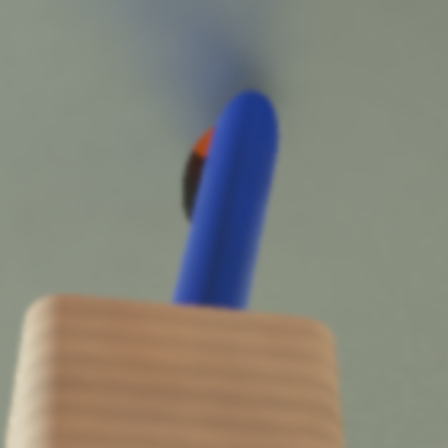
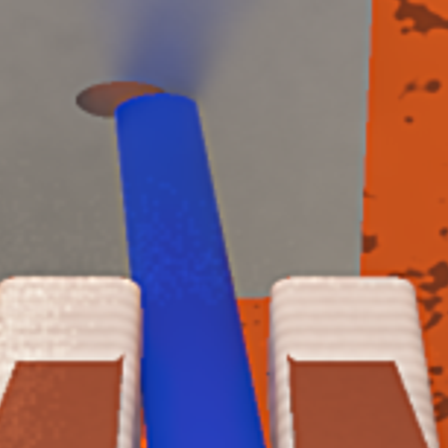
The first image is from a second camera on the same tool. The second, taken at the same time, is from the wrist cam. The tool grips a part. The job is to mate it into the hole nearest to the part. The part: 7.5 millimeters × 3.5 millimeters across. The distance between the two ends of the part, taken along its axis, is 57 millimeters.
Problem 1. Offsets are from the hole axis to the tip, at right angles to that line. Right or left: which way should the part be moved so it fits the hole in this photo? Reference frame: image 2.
left

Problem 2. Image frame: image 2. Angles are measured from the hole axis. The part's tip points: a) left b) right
a

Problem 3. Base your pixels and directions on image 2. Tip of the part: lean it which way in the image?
Right

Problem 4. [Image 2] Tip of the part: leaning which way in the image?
Left

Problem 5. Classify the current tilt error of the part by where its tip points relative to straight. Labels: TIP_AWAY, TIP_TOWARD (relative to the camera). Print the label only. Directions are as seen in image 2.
TIP_AWAY

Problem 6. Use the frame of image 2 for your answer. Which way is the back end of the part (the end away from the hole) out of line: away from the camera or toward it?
Toward it

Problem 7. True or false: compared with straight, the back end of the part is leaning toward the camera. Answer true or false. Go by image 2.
true
